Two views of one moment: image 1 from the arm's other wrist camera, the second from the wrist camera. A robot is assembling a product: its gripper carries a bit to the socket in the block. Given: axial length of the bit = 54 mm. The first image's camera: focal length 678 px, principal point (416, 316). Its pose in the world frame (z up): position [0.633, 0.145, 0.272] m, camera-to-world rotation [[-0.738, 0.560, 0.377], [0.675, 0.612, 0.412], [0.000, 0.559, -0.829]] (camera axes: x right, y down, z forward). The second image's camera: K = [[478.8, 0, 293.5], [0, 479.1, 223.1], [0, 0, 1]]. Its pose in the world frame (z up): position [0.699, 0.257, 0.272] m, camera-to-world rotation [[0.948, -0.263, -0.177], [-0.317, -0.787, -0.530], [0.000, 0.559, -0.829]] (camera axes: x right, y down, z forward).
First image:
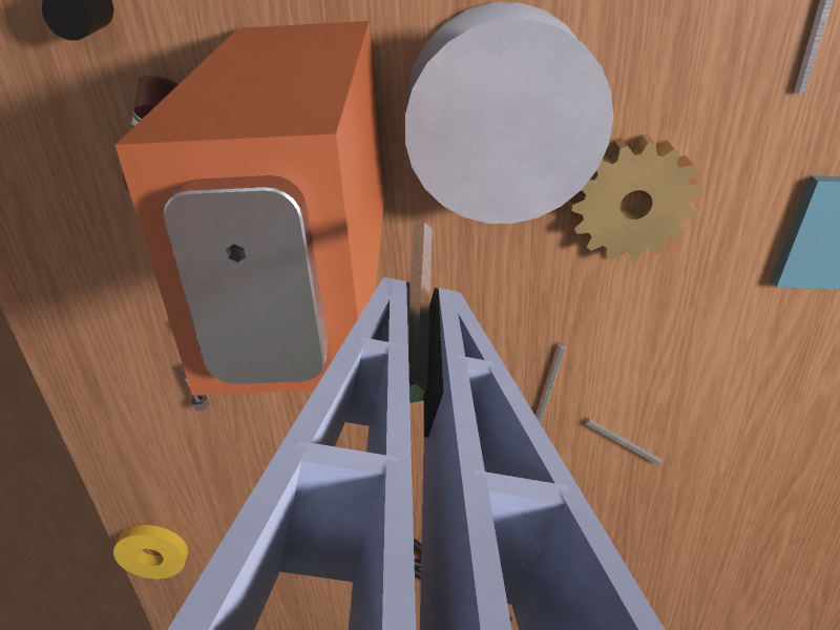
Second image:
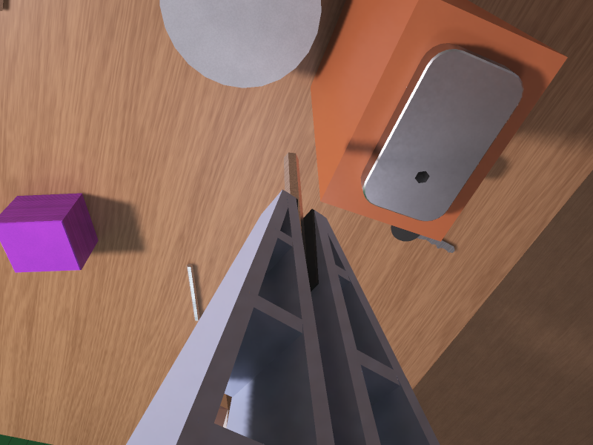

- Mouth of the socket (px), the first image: (235, 253)
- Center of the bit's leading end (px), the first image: (422, 230)
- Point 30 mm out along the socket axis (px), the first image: (201, 327)
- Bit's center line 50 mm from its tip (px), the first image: (413, 375)
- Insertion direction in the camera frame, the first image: [0.00, -0.56, 0.83]
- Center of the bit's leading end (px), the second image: (291, 158)
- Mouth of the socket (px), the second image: (422, 177)
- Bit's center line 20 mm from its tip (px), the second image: (293, 191)
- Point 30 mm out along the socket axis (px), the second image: (446, 229)
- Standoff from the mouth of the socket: 0.6 cm
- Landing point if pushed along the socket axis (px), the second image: (291, 150)
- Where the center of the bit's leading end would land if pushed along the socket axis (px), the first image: (421, 219)

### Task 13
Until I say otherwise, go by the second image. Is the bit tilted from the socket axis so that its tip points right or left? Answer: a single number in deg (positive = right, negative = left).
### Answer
-1

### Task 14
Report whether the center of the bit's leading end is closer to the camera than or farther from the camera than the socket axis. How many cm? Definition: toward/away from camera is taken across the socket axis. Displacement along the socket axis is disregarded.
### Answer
Closer, 2.1 cm

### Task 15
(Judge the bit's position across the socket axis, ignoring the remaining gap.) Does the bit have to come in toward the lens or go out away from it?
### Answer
out

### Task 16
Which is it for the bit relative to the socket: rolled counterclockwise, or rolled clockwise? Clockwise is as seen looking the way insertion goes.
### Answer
Clockwise

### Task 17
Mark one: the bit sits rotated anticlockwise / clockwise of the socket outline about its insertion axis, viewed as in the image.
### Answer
clockwise

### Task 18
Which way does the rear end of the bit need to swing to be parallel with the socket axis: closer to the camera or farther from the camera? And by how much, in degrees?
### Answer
Closer, 1°
